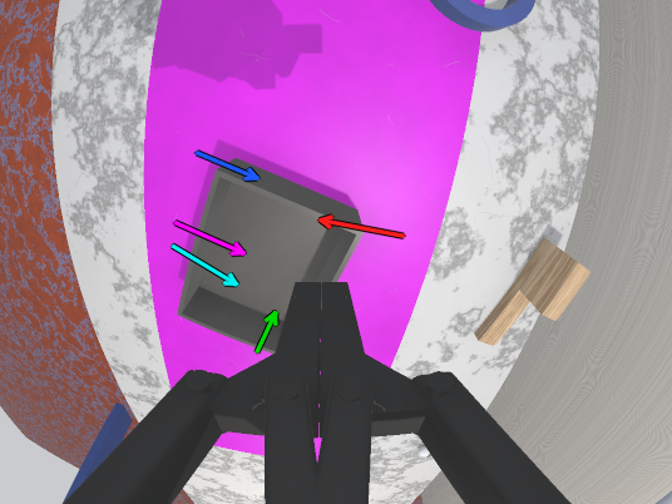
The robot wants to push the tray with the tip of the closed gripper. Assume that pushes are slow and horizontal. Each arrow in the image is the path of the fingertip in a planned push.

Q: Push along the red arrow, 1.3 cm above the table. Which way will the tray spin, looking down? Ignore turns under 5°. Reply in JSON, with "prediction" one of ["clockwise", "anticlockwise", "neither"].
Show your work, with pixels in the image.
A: The push goes from (402, 235) to (320, 220).
In the image, it goes mostly left.
The center of mass is at (264, 261).
The push's line passes above the center of mass.
Pushing left, above the center of mass, turns it counterclockwise.
Answer: {"prediction": "anticlockwise"}
